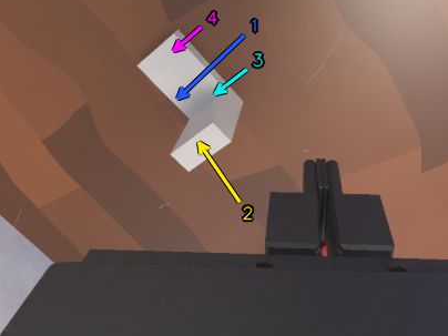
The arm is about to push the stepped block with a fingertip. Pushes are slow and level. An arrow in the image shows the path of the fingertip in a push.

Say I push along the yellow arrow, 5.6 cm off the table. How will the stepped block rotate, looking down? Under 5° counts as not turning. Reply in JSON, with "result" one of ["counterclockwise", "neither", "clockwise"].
{"result": "neither"}
